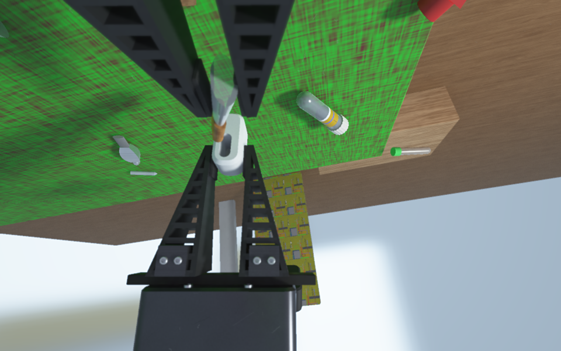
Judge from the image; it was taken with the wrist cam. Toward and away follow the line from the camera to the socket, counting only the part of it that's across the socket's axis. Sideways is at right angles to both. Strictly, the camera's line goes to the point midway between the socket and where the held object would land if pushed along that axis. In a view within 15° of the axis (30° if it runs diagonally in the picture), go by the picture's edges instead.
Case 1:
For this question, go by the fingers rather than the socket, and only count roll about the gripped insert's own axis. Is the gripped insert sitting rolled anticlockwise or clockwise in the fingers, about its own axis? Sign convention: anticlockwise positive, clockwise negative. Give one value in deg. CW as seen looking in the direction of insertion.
7.3

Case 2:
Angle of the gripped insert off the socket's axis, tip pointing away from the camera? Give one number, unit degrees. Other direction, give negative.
17.9

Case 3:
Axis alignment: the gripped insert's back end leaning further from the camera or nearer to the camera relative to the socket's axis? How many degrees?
Nearer, 17.9°

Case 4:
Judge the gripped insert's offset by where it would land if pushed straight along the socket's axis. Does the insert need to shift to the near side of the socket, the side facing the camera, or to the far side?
far

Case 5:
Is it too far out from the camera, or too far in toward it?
Too far in toward the camera, 1.7 mm.

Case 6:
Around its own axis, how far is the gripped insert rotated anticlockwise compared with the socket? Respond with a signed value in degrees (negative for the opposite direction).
9.1

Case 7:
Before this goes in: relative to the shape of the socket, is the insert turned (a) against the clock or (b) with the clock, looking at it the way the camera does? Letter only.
a

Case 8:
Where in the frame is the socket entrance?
(225, 144)

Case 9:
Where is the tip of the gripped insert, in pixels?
(217, 129)

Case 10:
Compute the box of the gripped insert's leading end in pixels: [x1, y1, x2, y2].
[211, 116, 222, 142]

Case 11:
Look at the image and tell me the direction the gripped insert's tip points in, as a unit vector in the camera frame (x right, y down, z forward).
[-0.30, 0.20, 0.93]

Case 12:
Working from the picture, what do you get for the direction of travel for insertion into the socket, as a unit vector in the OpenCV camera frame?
[0.01, 0.40, 0.92]

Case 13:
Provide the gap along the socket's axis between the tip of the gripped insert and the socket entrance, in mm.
20.7 mm

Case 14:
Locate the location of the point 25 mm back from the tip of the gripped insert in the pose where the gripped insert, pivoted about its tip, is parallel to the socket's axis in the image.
(204, 99)

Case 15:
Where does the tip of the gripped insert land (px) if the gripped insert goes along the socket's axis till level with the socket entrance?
(224, 147)

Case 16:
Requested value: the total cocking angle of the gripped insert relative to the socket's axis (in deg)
21.1°
